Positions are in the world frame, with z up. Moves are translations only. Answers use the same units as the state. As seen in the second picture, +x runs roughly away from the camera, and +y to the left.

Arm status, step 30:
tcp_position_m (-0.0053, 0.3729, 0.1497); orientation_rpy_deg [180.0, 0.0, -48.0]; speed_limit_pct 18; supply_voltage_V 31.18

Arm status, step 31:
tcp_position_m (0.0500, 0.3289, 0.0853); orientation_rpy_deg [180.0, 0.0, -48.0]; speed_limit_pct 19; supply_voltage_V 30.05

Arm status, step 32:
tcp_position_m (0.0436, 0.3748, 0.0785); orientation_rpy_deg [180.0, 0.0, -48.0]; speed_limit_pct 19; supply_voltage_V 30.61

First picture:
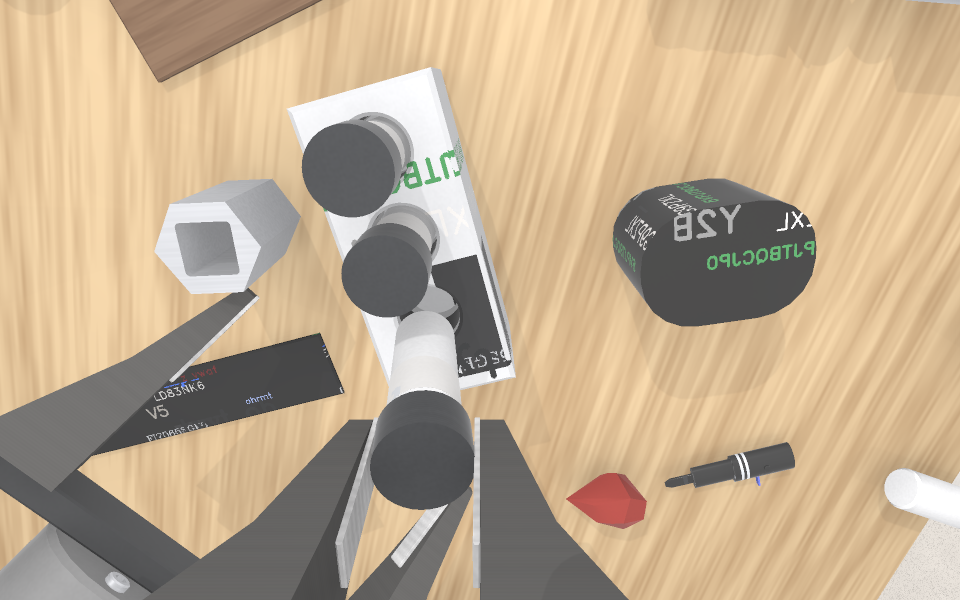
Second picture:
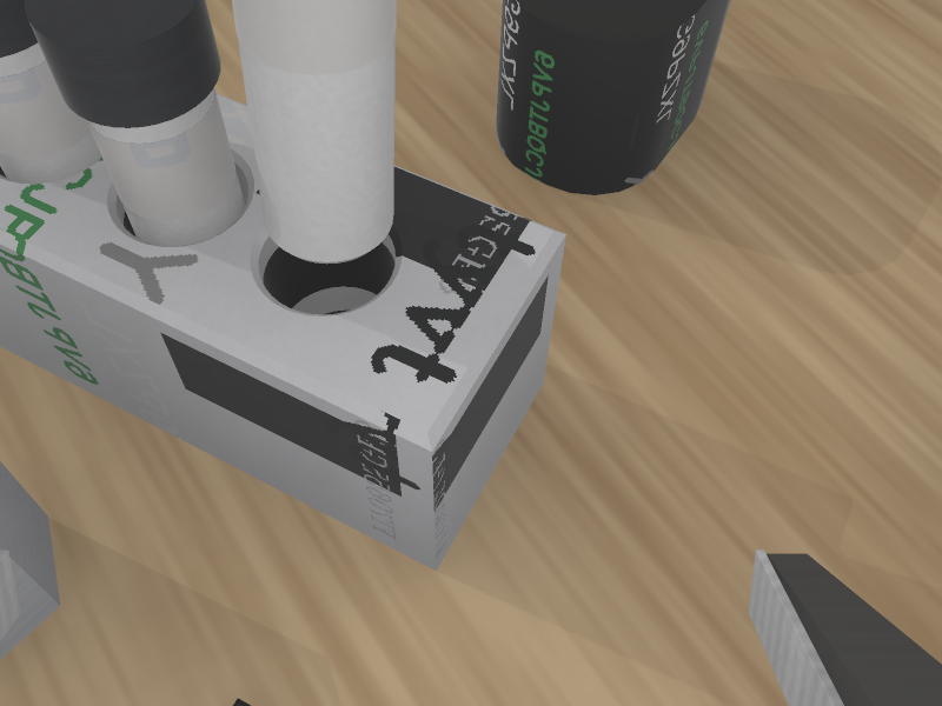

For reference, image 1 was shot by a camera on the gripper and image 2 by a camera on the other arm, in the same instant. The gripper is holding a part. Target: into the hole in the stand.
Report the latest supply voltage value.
30.61 V
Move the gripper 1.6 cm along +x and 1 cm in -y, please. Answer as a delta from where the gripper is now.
(0.0160, -0.0100, 0.0000)
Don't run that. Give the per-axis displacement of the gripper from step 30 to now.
(0.0489, 0.0019, -0.0712)
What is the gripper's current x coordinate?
0.0436 m
